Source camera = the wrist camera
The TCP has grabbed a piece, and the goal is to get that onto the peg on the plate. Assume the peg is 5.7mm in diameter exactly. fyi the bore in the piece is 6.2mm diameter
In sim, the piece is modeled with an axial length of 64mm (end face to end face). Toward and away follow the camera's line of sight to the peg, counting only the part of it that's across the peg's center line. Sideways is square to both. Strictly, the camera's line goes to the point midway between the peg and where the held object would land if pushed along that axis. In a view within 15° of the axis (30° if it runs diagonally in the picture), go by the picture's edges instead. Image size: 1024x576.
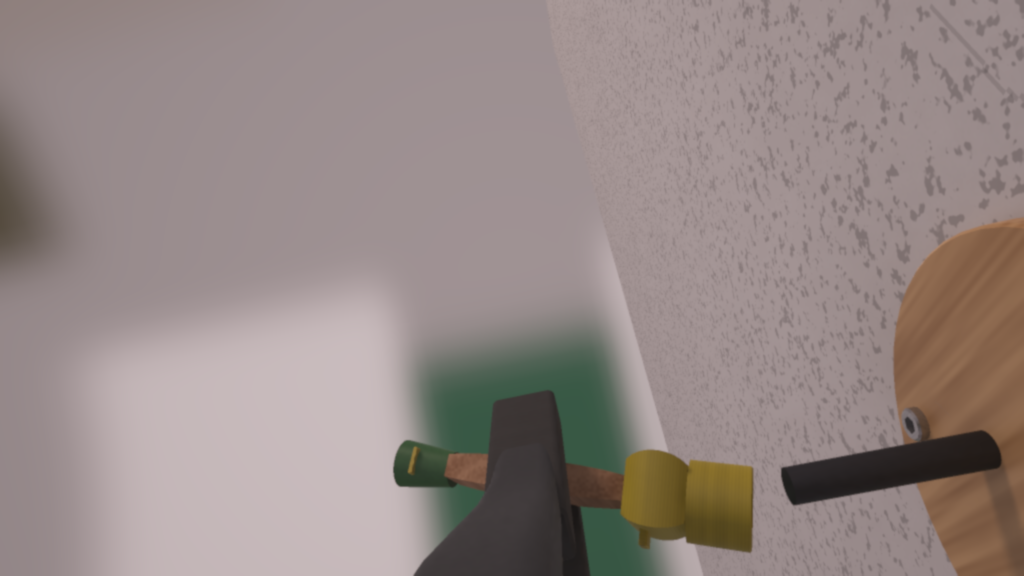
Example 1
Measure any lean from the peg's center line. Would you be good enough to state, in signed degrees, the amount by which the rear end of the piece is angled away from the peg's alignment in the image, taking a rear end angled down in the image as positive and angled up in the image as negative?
-18°

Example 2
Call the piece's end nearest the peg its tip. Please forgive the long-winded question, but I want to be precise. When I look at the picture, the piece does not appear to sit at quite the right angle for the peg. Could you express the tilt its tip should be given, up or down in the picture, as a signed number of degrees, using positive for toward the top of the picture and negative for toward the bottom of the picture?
+18°

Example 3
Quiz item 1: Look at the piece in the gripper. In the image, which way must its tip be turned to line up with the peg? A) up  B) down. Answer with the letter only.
A

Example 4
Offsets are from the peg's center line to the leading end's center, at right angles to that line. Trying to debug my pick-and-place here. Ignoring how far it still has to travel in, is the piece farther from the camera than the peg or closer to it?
Farther

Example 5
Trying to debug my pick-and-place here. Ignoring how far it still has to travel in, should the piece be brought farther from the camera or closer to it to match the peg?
Closer

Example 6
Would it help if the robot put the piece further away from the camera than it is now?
No

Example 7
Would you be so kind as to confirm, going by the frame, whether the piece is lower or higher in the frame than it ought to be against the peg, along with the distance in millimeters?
Lower, 2 mm

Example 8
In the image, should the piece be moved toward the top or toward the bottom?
Top

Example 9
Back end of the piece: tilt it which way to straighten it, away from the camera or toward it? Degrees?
Toward the camera, 11°

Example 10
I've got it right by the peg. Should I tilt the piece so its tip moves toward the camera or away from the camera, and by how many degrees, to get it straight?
Tip away from the camera, 11°
